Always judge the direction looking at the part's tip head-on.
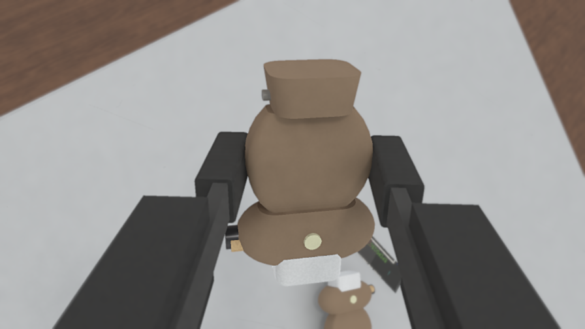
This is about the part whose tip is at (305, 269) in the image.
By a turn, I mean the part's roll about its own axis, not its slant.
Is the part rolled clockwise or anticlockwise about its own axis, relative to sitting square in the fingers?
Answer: Clockwise

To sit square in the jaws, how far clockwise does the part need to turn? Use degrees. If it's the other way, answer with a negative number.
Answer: -13.0
